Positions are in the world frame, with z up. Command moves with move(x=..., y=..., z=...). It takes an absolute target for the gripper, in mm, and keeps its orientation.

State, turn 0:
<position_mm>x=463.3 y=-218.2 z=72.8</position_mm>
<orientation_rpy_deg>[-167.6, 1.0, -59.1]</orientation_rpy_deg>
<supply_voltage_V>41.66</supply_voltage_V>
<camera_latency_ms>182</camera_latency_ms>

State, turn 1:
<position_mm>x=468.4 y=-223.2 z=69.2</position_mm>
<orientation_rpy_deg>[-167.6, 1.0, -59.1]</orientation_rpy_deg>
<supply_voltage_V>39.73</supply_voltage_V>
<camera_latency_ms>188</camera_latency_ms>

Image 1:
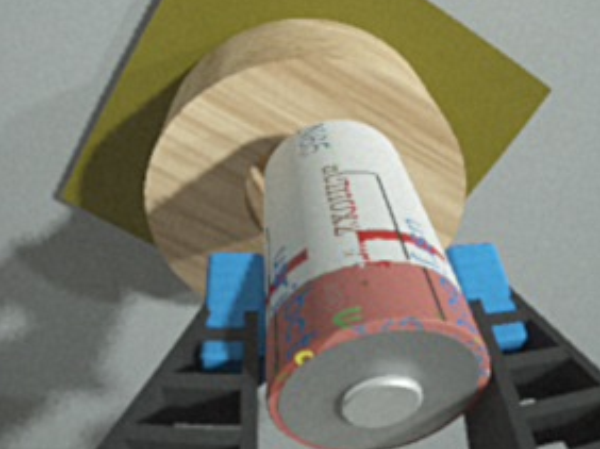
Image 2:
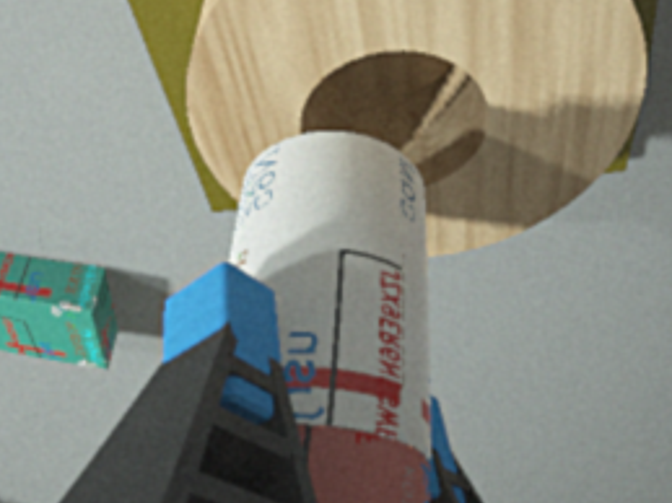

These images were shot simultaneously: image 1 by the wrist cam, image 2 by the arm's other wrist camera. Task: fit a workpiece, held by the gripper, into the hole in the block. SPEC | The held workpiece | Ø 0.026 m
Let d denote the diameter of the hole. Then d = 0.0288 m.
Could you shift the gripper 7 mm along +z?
move(x=468.4, y=-223.2, z=76.2)
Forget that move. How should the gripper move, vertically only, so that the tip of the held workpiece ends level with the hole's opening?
move(x=468.4, y=-223.2, z=59.3)
